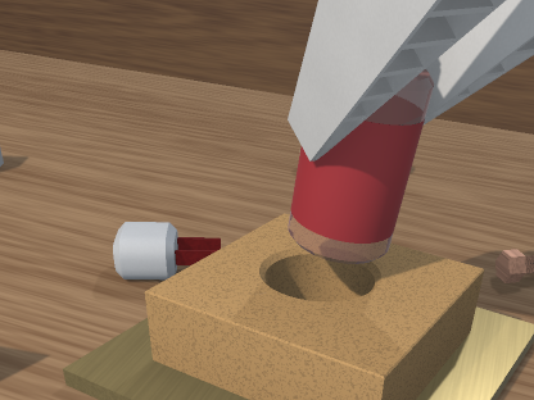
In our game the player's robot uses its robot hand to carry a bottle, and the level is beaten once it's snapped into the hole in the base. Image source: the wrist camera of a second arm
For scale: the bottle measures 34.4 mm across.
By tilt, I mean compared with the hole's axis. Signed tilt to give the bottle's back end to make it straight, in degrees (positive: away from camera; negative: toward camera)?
+2.4°
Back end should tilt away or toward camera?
away
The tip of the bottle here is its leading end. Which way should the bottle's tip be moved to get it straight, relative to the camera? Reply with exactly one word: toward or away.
toward
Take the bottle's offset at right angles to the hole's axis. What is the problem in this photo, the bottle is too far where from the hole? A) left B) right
B
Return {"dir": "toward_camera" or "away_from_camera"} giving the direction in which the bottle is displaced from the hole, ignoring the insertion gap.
{"dir": "away_from_camera"}
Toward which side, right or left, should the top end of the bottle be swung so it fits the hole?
left
